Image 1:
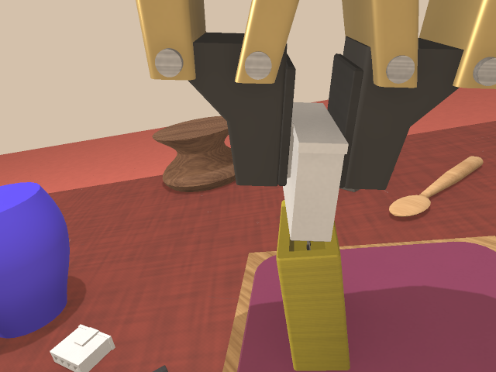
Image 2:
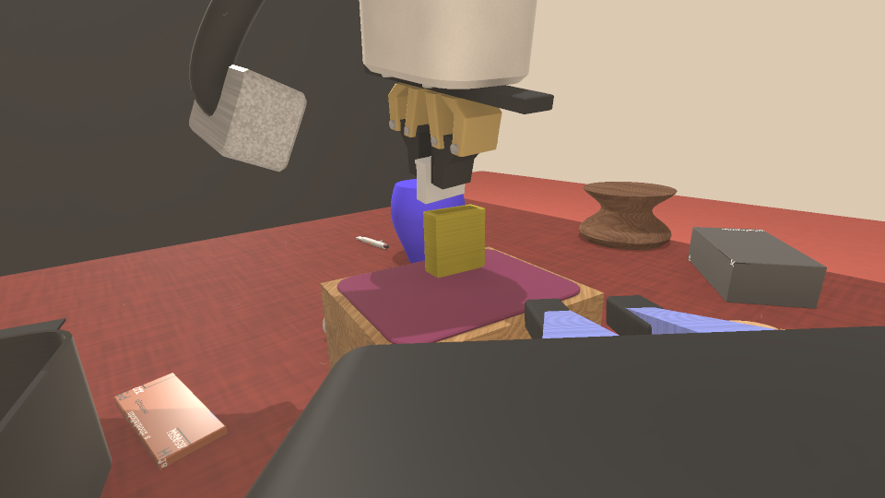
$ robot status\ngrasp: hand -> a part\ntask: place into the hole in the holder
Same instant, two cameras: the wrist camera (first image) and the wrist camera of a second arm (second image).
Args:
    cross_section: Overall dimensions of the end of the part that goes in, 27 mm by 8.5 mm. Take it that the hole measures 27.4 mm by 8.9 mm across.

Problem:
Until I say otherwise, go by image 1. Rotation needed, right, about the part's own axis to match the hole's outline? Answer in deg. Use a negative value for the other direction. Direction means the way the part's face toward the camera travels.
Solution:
-6
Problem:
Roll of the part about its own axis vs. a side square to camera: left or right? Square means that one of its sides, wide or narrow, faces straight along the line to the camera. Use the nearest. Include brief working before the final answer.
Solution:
Across its leading end, its midline runs from [285, 208] to [320, 209]
Square to the camera, that would run from [285, 206] to [320, 211]
So it's rolled about 10° right
Answer: Right
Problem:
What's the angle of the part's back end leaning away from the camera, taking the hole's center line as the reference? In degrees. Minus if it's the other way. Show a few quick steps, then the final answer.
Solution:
If it were straight, the part would be seen about 64° from end-on
It's seen about 60° from end-on
Its back end leans 64 - 60 = 4° towards the camera, so its leading end points away from the camera
Answer: -4
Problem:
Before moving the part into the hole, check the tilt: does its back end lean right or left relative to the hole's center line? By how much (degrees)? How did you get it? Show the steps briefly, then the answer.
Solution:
Leading end at [303, 209]
20 mm back along its center line: [311, 130]
If it were straight, that would be at [293, 129]
The difference has a component of 17.8 px right
At about 4.58 px/mm, that's 17.8 / 4.58 = 3.9 mm
Its back end leans asin(3.9 / 20) = 11° that way, so its leading end points left
Answer: 11° right
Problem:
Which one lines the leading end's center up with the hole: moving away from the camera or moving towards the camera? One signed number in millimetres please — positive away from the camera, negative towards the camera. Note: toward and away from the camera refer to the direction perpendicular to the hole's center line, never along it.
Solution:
+8.9
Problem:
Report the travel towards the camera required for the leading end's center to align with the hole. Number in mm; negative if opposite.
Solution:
-8.9
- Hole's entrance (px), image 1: [306, 222]
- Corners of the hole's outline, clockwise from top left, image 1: [291, 202], [320, 200], [326, 249], [288, 251]
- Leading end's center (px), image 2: [441, 196]
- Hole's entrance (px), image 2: [454, 209]
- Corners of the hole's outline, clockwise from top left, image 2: [429, 211], [469, 205], [478, 208], [438, 214]
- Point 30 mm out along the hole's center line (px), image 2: [453, 156]
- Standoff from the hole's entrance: 8.7 mm
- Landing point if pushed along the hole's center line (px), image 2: [441, 211]
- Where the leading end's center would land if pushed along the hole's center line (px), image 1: [306, 239]
